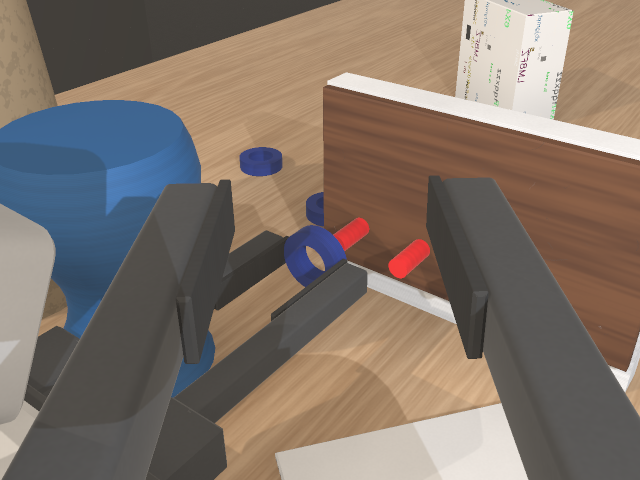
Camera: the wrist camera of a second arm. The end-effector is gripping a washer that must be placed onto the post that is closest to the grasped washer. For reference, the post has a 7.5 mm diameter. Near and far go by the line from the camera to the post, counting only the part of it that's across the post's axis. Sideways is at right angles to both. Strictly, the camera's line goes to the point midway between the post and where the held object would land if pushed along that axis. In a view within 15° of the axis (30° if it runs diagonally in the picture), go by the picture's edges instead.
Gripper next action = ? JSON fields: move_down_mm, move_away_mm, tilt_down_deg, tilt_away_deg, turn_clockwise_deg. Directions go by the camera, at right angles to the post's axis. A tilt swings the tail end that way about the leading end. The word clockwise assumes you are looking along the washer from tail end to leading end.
{"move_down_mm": 0.5, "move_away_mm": -0.3, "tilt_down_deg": 0, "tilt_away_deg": 0, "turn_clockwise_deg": 0}
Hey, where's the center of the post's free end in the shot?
(336, 244)
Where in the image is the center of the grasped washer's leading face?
(321, 254)
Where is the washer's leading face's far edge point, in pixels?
(304, 266)
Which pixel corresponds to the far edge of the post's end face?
(330, 248)
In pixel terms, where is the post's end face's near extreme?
(342, 240)
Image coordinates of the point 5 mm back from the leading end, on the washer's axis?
(312, 260)
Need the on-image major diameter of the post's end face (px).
20 px
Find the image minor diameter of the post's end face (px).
14 px
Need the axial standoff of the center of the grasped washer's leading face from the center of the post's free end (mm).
8.7 mm
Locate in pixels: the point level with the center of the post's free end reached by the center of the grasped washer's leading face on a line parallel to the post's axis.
(335, 244)
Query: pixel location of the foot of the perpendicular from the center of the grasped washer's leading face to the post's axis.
(322, 255)
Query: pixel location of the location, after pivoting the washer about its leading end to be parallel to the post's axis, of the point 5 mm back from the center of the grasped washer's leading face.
(312, 260)
